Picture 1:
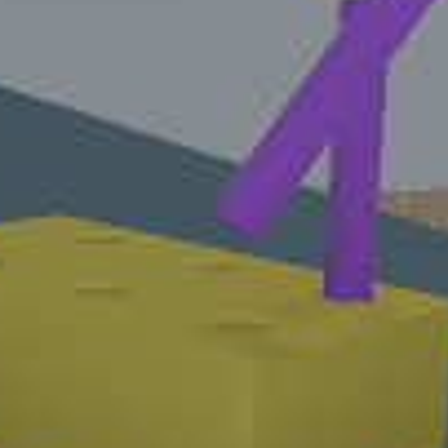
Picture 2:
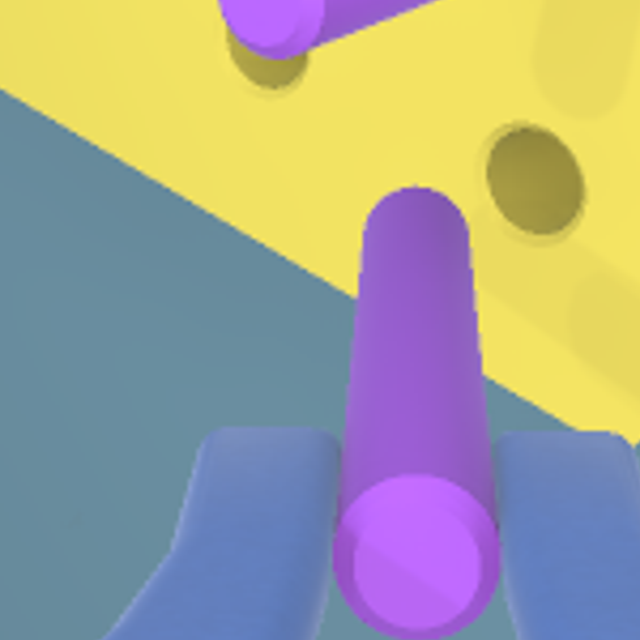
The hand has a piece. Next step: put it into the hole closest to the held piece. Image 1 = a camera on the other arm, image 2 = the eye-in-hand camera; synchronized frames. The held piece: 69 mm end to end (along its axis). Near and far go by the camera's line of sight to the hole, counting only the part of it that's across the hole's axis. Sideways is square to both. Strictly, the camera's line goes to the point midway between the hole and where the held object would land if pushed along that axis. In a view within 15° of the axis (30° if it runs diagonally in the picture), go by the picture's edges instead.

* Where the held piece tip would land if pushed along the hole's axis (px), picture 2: [510, 184]

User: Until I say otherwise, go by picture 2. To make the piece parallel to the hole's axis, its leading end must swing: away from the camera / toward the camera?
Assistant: Toward

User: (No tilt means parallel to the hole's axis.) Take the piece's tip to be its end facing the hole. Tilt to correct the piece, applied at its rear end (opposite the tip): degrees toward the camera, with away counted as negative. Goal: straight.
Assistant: -31°
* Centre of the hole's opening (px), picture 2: [529, 184]

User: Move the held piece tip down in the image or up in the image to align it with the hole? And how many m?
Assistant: 0.001 m down
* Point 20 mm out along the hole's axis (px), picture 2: [403, 253]
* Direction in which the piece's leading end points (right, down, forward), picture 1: [-0.60, 0.77, 0.23]
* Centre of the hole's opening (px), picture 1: [240, 324]
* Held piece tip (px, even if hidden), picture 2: [416, 236]
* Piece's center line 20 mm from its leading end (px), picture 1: [310, 120]
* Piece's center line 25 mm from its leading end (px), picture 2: [416, 321]
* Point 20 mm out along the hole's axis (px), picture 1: [246, 196]
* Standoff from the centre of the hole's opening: 0.015 m
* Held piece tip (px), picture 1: [233, 225]
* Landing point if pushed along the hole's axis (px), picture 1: [229, 323]

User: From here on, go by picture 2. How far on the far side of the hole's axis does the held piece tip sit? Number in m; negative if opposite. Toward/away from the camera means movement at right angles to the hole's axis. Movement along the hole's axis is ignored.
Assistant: +0.002

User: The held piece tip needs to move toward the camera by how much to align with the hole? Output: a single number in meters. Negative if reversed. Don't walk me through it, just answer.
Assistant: +0.002

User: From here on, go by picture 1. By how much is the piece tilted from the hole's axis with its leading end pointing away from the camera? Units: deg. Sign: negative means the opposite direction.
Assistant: +6
